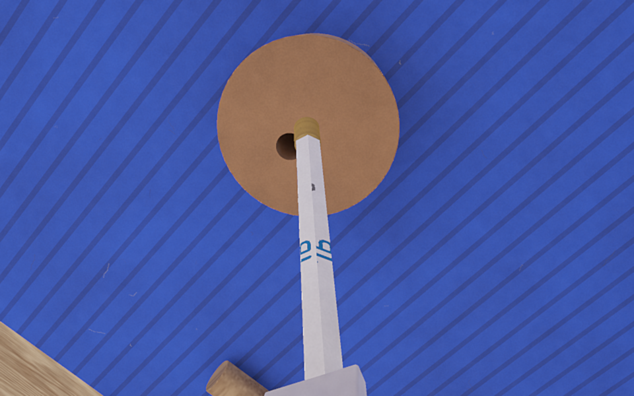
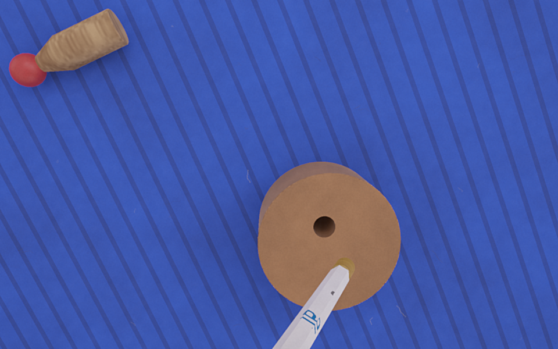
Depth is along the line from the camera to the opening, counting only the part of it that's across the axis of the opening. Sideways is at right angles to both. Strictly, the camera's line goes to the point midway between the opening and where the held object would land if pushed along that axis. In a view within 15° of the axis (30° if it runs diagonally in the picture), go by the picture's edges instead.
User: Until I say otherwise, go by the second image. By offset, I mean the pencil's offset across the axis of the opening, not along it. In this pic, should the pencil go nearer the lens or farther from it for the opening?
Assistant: Nearer
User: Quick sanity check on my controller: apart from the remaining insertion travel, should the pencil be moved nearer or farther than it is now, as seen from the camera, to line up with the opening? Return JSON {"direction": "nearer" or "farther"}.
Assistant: {"direction": "nearer"}
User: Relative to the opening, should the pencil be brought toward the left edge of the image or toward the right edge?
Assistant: It should be brought toward the left edge.
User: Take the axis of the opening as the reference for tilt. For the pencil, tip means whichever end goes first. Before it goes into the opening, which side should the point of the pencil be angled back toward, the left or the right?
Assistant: It should be angled back toward the left.
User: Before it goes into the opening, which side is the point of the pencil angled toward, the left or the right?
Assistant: It's angled toward the right.
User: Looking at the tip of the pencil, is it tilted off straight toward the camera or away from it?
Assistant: Away
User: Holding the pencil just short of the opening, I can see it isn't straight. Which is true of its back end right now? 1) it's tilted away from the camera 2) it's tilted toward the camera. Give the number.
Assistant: 2
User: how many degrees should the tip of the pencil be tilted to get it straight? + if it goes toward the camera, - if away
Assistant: +12°
